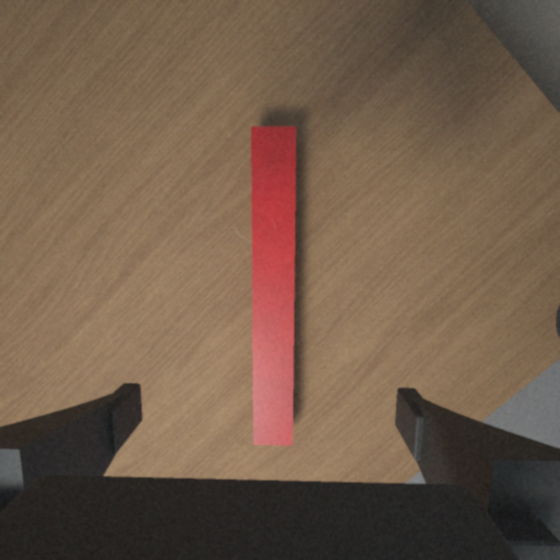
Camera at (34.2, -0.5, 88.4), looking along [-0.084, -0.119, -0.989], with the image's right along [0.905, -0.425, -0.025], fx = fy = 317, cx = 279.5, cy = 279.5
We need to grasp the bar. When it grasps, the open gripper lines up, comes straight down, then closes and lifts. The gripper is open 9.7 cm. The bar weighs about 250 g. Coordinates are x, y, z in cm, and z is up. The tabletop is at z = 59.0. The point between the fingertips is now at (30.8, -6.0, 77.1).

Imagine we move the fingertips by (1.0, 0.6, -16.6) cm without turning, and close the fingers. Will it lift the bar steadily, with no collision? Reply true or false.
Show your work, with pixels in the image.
Open fingertips: (232, 294) and (340, 296)
Their height above the table: 1.5 cm
Way in: clear.
The fingers overlap it by 1.3 cm from their tips.
Width at the pads: 3.5 cm
Once gripped, the pads press on it head-on.
Weight: about 250 g
Center of mass: (273, 294), 0.0 cm horizontally from the middle of where it's gripped
The pads can hold that.
Answer: true
